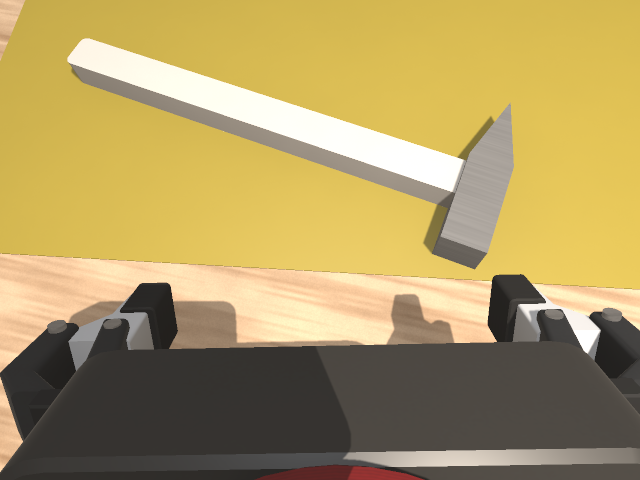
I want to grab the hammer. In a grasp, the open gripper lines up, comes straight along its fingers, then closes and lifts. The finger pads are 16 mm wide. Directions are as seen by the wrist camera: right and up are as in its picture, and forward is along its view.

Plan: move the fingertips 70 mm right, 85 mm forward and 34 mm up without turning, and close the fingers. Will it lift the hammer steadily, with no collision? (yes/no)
no
